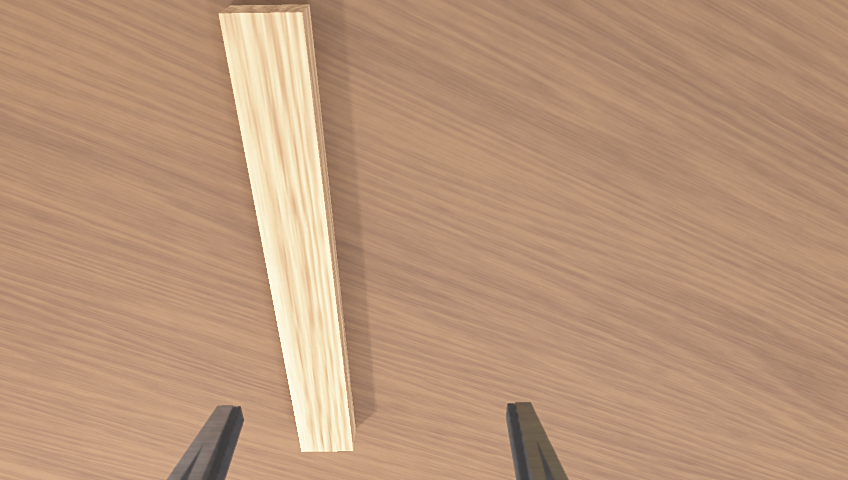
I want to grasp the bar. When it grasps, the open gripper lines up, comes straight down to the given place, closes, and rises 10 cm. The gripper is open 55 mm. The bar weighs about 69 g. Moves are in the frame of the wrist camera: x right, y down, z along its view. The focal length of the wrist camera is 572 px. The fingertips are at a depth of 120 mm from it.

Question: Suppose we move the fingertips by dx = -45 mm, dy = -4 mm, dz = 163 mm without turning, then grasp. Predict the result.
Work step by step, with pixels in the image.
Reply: Open fingertips: (257, 304) and (368, 303)
Their height above the table: 9 mm
Way in: clear.
The fingers overlap it by 7 mm from their tips.
Width at the pads: 29 mm
Once gripped, the pads press on it head-on.
Weight: about 69 g
Center of mass: (304, 274), 17 mm horizontally from the middle of where it's gripped
The pads can hold that.
Answer: It's held firmly, and lifts cleanly.
